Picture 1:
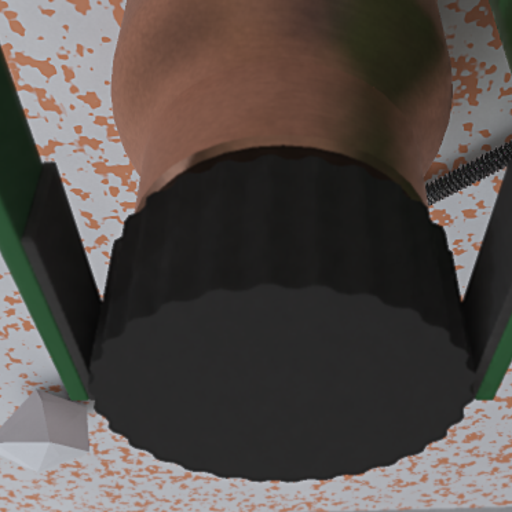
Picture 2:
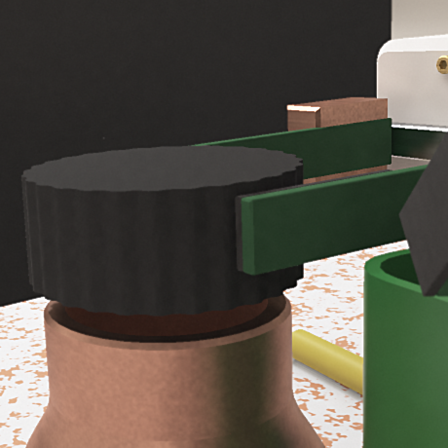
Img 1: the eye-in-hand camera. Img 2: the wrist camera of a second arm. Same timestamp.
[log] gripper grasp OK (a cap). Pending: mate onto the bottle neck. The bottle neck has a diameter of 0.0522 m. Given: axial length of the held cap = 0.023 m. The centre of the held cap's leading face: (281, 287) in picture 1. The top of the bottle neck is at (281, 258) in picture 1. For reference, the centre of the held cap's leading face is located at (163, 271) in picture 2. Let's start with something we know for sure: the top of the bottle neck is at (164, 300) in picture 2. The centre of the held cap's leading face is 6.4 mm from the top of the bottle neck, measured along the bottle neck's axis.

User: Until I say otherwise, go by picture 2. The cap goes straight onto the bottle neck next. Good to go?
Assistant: Yes. It's lined up and straight, so push it straight on.
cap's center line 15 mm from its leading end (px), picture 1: (281, 361)
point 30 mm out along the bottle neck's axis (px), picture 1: (281, 409)
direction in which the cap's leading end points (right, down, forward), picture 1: [0.00, -0.81, 0.58]
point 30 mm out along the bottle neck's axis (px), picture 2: (158, 161)
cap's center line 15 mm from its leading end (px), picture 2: (160, 202)
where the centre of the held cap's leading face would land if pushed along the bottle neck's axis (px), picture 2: (165, 300)
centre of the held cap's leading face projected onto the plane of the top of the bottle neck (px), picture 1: (281, 258)
